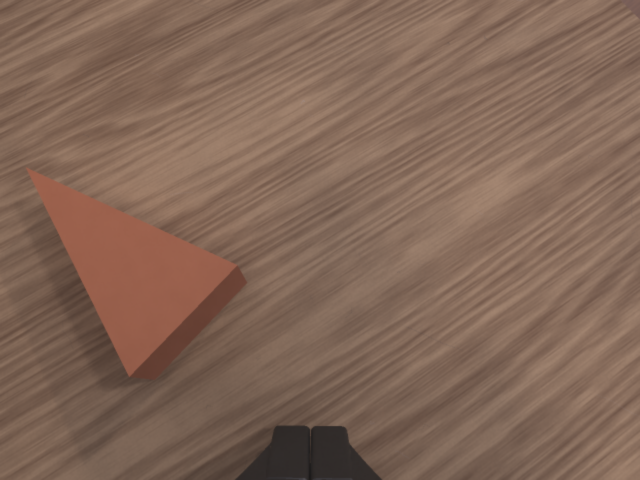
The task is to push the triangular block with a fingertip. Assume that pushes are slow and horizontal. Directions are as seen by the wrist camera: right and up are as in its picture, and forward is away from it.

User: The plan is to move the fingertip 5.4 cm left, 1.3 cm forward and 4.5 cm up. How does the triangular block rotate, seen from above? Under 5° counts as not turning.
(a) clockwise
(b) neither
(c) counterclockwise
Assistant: a

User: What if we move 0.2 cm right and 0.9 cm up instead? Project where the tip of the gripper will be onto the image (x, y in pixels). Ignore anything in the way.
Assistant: (316, 422)

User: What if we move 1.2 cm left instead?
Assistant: (268, 454)

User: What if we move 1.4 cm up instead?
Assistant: (310, 408)

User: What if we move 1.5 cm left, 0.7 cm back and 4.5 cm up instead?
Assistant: (257, 306)
